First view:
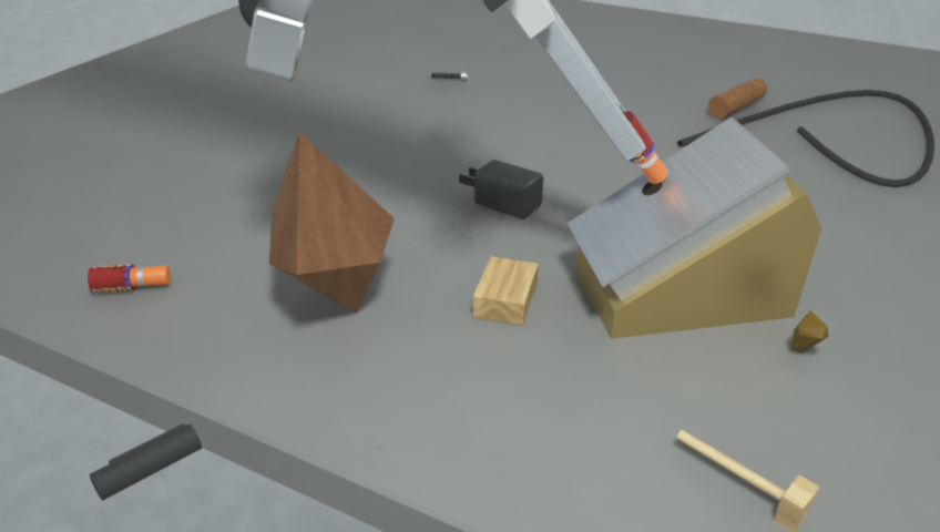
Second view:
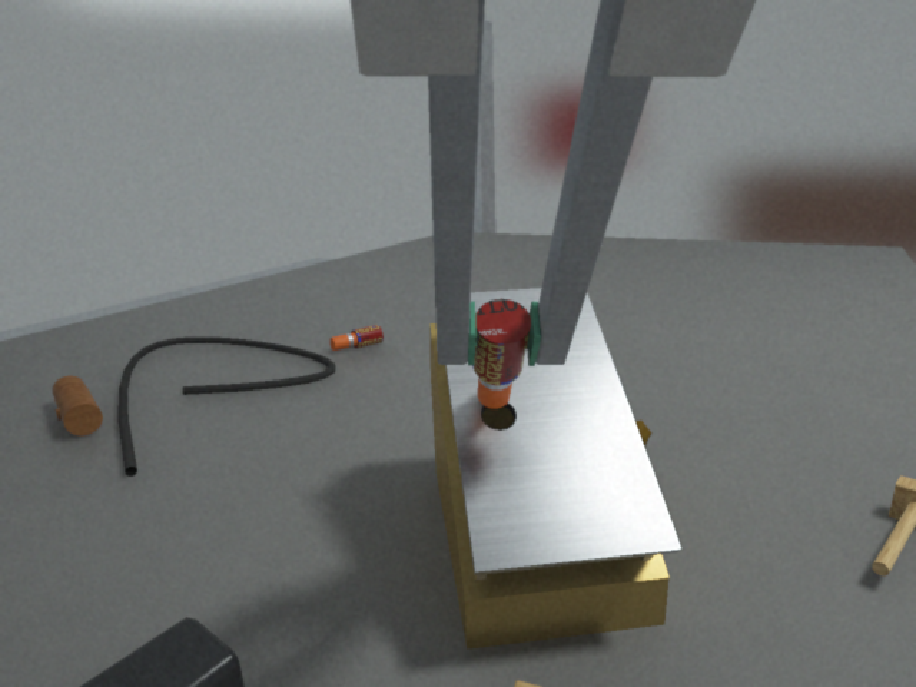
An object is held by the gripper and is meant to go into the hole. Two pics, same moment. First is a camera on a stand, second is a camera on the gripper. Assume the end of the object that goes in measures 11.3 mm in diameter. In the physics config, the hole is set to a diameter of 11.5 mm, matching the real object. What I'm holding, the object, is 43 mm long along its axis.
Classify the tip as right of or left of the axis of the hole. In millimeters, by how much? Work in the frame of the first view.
Right, 6 mm

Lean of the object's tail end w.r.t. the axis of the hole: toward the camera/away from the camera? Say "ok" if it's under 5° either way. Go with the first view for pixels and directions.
ok

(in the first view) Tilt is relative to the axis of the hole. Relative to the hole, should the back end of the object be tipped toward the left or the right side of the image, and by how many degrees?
Toward the right side, 4 degrees

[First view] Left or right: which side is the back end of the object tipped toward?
Left

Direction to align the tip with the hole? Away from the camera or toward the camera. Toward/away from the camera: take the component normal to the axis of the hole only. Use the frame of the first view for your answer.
Toward

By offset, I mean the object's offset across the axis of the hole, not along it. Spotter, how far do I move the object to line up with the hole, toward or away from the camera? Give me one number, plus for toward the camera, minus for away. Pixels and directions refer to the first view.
+2 mm
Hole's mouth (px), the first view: (652, 187)
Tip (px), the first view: (659, 176)
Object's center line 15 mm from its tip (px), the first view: (645, 158)
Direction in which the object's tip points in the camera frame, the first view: [0.60, 0.61, 0.51]
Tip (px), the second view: (493, 394)
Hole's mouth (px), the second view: (498, 414)
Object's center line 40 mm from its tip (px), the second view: (502, 326)
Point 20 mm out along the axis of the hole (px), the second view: (504, 381)
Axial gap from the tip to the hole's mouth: 3 mm
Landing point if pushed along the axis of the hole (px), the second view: (492, 399)
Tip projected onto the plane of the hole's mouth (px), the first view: (661, 180)

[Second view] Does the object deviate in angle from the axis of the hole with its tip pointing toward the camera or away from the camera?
Away

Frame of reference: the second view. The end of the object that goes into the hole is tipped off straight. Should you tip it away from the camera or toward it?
toward
